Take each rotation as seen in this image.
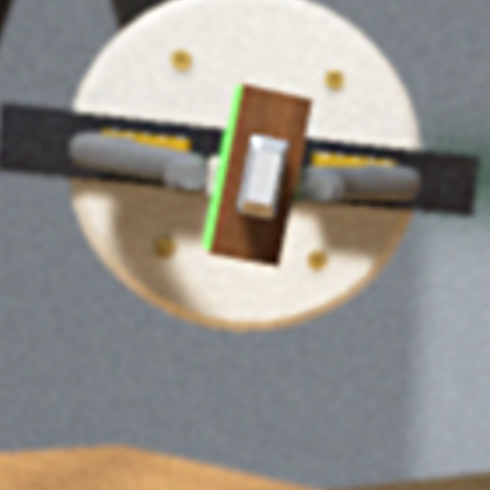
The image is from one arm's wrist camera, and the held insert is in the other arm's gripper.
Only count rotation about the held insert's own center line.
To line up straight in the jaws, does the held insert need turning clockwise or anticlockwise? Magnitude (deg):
anticlockwise, 6 degrees
